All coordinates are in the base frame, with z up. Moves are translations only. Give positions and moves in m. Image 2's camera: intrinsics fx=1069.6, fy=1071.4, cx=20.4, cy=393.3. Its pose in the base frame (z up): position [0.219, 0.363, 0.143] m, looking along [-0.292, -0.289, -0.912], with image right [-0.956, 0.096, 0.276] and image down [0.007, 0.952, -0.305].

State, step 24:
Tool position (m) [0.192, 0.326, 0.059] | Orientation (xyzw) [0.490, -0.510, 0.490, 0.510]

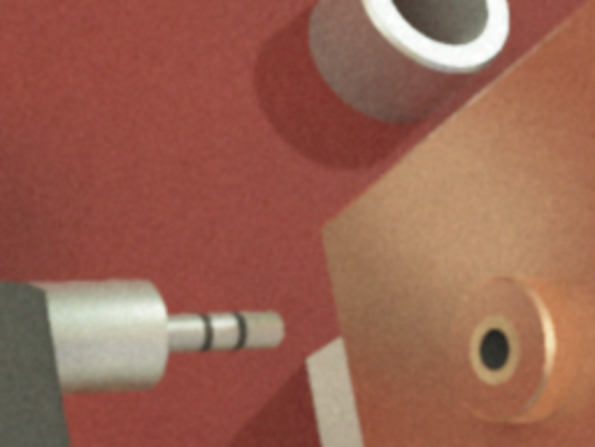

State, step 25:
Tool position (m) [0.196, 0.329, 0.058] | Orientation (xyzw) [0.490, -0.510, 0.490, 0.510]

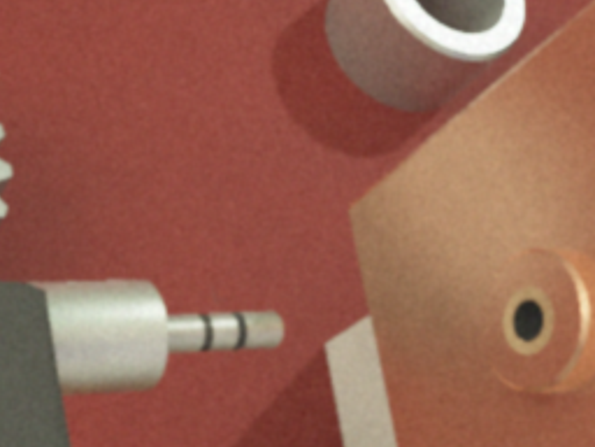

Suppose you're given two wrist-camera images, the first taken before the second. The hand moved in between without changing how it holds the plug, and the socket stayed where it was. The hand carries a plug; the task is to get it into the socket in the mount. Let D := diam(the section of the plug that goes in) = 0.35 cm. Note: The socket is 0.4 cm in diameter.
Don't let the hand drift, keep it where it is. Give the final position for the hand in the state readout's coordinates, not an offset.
[0.196, 0.329, 0.058]

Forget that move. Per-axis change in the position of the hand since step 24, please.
[0.004, 0.003, -0.001]
